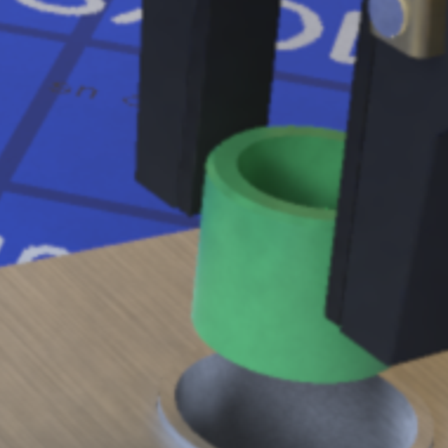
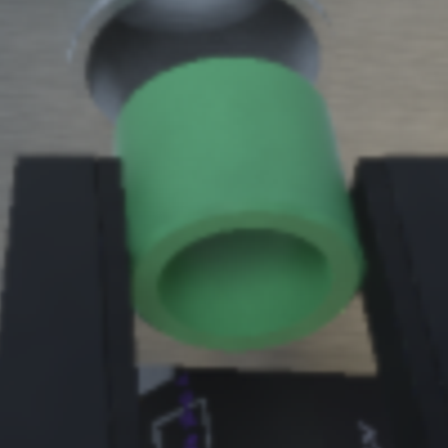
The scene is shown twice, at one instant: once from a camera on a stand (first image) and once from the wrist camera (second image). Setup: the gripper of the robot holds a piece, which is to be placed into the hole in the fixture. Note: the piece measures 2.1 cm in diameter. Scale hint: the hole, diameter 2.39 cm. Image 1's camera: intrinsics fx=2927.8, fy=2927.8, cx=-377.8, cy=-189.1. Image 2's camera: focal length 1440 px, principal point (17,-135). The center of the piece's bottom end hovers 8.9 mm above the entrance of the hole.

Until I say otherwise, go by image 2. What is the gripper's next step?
It's lined up and straight, so push it straight in.
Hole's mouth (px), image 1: (295,408)
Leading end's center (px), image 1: (298,326)
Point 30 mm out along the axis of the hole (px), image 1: (326,140)
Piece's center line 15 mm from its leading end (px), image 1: (314,192)
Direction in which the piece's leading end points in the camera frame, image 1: [-0.02, 0.93, 0.36]
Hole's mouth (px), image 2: (202,68)
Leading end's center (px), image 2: (222,134)
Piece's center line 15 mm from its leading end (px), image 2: (241,263)
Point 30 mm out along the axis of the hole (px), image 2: (238,322)
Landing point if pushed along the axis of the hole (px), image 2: (212,68)
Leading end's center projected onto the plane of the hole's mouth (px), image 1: (289,403)
